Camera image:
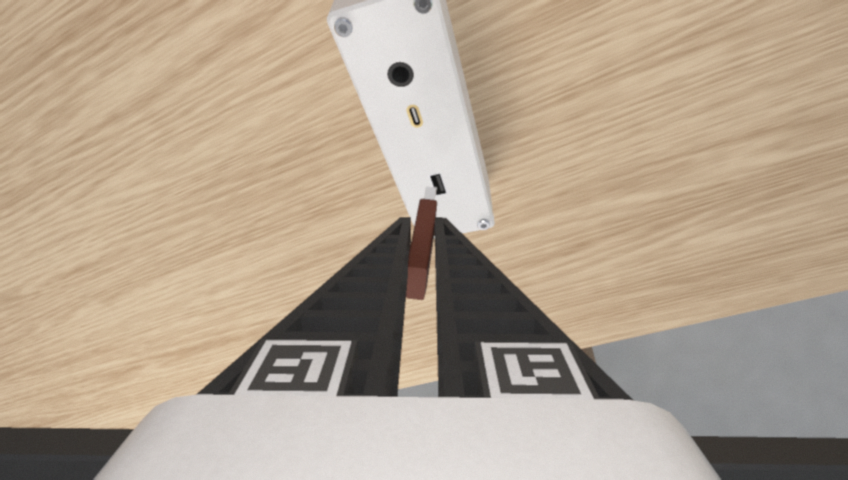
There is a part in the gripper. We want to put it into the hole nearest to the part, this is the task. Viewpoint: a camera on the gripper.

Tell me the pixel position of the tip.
(430, 198)
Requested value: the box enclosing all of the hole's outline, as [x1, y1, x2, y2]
[429, 173, 446, 195]
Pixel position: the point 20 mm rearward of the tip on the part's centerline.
(425, 228)
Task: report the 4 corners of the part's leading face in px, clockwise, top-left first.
(425, 186), (436, 187), (434, 209), (424, 208)
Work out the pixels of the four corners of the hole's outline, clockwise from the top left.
(429, 175), (440, 173), (446, 193), (436, 195)
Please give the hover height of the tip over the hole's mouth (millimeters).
20.1 mm
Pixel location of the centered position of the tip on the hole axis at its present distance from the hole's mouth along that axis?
(438, 213)
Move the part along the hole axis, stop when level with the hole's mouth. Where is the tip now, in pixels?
(430, 168)
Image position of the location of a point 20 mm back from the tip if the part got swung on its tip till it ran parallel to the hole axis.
(430, 231)
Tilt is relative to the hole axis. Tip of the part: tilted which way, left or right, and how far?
5° to the right
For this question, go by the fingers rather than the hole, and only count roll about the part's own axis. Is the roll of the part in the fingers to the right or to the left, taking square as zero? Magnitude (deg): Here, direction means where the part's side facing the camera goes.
right, 3°
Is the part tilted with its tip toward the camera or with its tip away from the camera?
It's tilted 5° with its tip away from the camera.
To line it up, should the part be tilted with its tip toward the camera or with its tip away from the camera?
Tilt it 5° with its tip toward the camera.
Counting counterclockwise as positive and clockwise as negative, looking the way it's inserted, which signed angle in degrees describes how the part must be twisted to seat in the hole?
19°
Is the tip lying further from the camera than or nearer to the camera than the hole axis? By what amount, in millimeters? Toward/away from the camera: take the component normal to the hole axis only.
nearer, 9.3 mm
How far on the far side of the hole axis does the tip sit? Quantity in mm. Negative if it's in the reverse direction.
-9.3
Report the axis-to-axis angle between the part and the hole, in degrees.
7°
